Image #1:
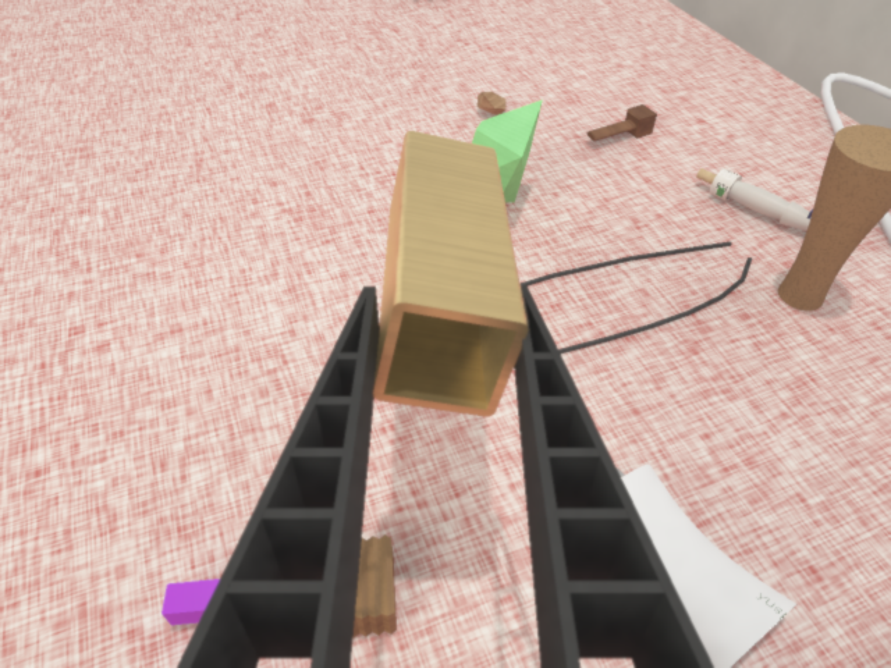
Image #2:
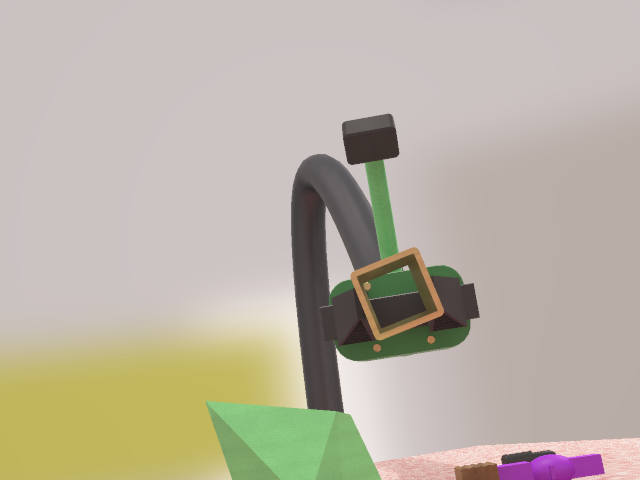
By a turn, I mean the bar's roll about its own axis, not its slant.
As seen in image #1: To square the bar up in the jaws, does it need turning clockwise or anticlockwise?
Anticlockwise

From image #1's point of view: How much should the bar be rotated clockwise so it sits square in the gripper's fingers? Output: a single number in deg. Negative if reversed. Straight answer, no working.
-13
